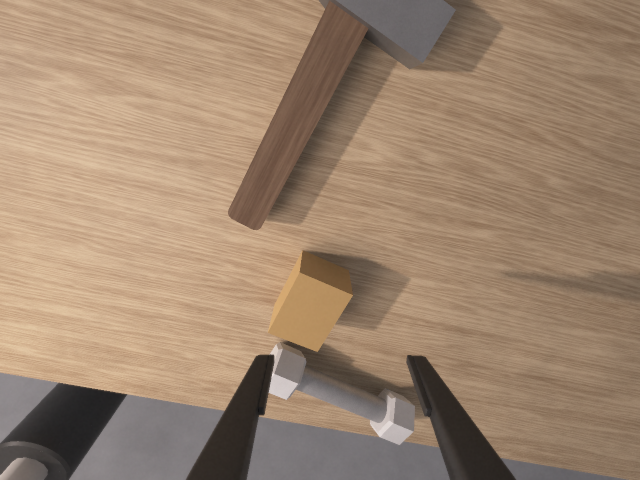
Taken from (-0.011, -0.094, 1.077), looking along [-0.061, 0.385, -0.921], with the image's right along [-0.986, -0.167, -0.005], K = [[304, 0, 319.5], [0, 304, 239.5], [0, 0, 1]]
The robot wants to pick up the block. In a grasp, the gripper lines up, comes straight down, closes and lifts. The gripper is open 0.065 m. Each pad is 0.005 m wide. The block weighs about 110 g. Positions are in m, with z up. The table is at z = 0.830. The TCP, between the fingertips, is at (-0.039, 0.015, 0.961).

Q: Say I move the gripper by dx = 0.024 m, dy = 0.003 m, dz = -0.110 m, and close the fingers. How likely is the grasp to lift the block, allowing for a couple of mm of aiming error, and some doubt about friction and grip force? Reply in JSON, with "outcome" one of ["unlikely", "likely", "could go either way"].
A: {"outcome": "unlikely"}

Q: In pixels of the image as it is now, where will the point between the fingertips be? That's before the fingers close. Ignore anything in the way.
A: (303, 256)
